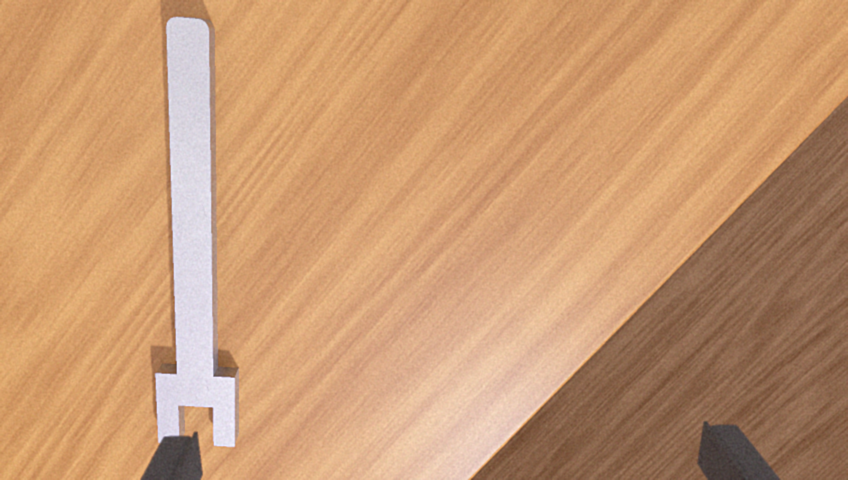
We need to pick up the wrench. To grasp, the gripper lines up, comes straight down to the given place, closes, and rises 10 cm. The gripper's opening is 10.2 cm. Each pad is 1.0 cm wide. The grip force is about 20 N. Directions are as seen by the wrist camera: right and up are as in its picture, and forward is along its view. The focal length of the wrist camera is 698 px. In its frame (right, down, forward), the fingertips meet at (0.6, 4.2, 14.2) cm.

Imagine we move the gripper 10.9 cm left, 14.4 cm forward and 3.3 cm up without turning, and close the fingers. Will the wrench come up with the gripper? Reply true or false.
true
